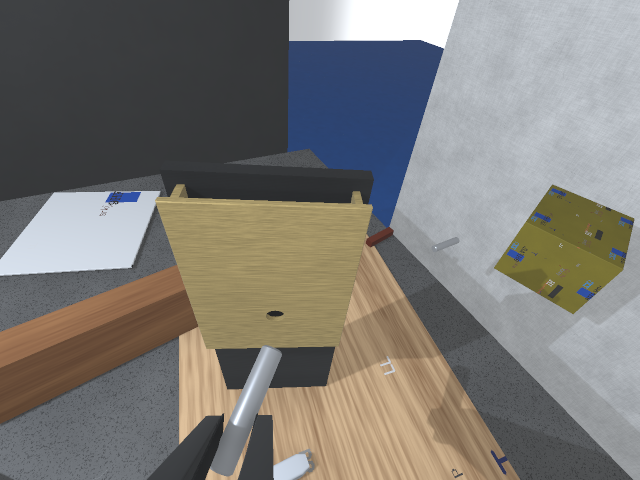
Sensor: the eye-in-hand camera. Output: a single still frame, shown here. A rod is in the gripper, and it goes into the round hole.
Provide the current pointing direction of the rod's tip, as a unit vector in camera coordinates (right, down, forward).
[0.33, -0.78, 0.53]

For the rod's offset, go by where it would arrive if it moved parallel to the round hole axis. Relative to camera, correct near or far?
Far

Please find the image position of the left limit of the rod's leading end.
[264, 345]

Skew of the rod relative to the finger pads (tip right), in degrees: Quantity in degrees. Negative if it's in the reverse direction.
20

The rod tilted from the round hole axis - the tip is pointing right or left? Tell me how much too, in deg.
21° right

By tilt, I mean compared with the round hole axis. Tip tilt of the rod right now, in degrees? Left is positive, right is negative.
-21°

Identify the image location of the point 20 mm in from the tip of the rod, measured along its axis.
[250, 400]

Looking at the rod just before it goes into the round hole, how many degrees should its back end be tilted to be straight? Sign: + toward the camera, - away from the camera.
+17°

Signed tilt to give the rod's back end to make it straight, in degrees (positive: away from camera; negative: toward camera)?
-17°

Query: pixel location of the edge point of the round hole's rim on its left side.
[265, 315]

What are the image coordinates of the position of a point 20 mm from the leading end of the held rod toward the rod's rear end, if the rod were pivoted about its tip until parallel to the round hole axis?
[269, 400]

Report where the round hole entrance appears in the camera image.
[275, 316]

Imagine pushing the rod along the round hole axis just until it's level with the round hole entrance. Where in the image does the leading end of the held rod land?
[276, 297]

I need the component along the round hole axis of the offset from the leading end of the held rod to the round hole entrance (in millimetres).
25
